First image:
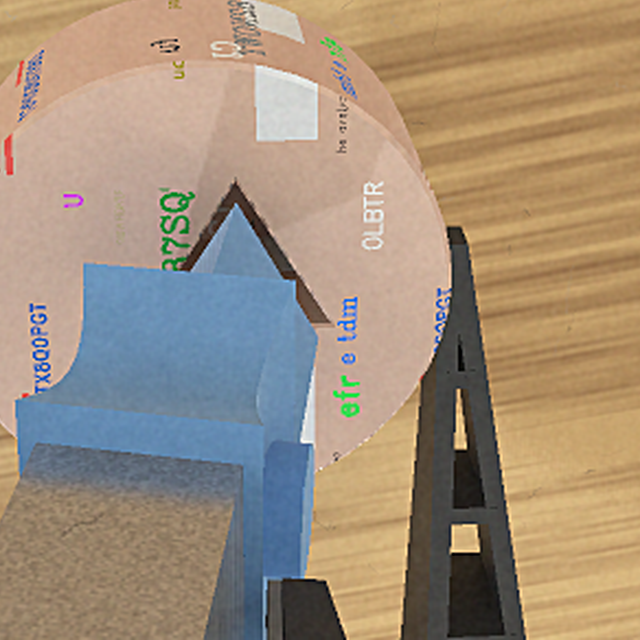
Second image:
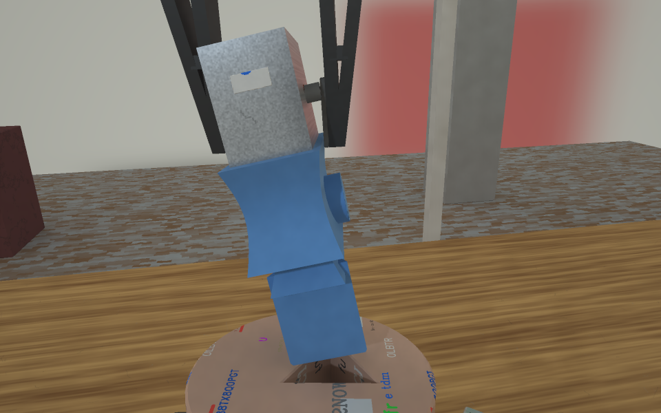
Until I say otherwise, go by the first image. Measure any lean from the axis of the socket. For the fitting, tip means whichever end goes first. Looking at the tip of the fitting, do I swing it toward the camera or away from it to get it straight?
Toward
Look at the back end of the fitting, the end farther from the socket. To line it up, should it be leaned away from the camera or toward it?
Away
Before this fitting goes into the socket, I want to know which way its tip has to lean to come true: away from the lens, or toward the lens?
Toward the lens
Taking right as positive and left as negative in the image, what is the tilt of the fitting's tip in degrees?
12°
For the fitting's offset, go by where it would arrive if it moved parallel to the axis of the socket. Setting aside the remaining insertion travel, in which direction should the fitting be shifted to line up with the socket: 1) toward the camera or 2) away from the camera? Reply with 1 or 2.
2
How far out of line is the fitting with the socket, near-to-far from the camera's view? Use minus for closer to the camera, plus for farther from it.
-2.1 mm
